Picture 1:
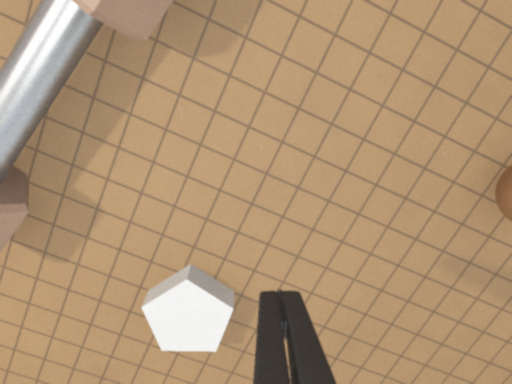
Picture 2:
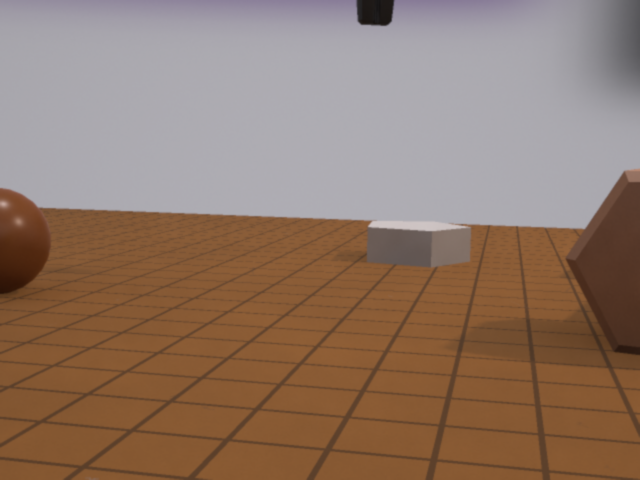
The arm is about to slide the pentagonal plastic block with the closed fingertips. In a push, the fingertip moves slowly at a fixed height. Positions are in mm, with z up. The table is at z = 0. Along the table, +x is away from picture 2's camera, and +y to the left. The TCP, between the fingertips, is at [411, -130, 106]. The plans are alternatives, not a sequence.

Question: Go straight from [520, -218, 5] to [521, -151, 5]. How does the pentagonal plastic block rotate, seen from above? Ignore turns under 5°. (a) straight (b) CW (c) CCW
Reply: c

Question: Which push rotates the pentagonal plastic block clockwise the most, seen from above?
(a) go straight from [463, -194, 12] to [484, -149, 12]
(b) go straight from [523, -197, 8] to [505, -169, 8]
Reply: (a)

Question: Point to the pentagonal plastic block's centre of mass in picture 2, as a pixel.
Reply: [414, 242]
